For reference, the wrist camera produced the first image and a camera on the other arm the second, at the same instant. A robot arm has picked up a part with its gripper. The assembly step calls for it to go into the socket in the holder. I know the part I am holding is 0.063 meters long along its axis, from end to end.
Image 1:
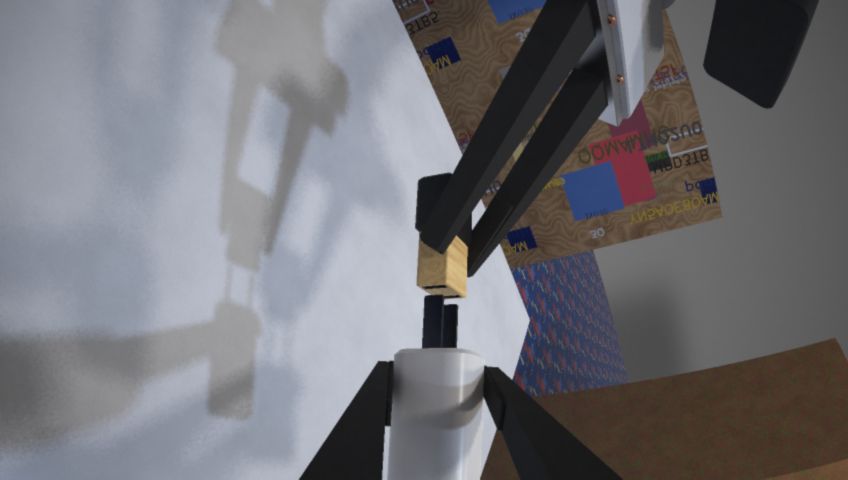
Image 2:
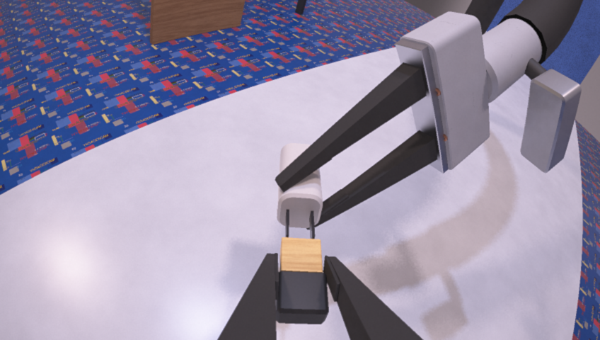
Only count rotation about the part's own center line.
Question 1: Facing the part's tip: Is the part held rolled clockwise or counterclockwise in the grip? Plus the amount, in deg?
28.9° clockwise

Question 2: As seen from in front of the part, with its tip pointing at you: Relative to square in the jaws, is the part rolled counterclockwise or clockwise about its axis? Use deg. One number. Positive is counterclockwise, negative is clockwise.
-28.9

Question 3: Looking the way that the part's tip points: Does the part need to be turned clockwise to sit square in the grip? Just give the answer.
Yes
